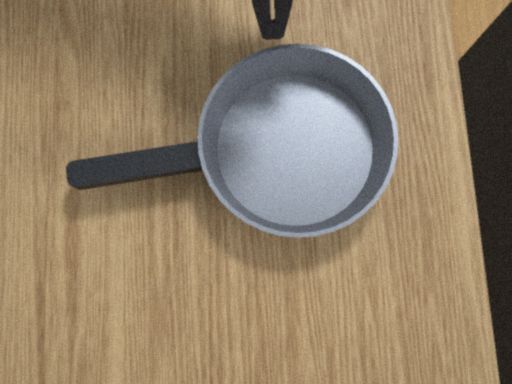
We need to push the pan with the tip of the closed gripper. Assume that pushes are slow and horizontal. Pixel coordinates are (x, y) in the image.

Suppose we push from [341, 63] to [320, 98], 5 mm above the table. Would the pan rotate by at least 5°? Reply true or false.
false
